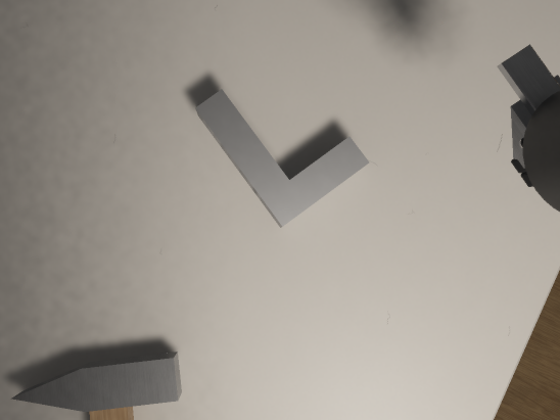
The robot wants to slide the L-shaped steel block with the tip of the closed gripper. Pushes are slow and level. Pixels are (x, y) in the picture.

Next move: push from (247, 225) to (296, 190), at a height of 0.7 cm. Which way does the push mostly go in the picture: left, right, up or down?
right

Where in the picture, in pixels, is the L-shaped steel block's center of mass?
(277, 164)

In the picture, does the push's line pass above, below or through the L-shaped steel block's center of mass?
Below it

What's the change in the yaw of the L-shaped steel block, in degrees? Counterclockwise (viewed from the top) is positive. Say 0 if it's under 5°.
20
